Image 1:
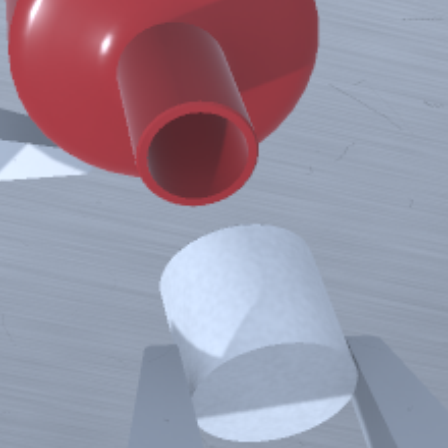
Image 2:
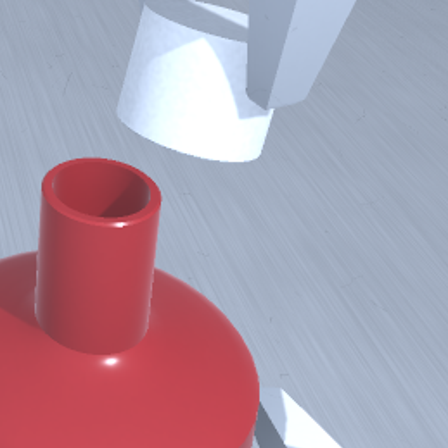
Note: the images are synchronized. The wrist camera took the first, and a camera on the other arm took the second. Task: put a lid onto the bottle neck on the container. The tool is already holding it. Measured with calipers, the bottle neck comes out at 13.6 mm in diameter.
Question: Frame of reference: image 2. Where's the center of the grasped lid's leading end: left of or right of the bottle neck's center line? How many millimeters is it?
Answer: right, 9.1 mm

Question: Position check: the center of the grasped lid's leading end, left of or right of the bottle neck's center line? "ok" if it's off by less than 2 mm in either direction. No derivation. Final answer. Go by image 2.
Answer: right

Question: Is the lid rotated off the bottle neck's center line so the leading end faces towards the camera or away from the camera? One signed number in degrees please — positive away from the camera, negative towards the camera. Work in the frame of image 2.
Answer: -12

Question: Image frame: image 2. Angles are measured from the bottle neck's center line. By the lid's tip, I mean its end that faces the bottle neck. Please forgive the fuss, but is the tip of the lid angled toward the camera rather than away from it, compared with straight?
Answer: Yes

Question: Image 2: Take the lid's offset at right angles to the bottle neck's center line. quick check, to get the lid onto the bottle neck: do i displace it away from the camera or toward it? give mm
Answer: toward the camera, 11.5 mm
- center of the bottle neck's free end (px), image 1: [197, 156]
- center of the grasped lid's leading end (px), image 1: [235, 273]
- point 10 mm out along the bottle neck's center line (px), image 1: [215, 213]
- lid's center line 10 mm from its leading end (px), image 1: [261, 354]
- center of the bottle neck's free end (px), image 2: [100, 188]
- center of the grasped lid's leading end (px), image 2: [186, 131]
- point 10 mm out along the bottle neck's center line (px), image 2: [106, 113]
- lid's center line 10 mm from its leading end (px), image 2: [208, 55]
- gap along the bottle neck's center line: 2.3 mm
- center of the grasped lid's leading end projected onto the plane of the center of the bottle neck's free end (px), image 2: [184, 147]
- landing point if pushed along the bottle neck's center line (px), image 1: [231, 259]

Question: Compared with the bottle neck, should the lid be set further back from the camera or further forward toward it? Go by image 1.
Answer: Further forward

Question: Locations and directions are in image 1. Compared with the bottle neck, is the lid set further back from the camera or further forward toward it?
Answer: Further back

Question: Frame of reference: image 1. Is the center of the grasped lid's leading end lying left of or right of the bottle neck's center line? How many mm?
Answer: right, 0.2 mm
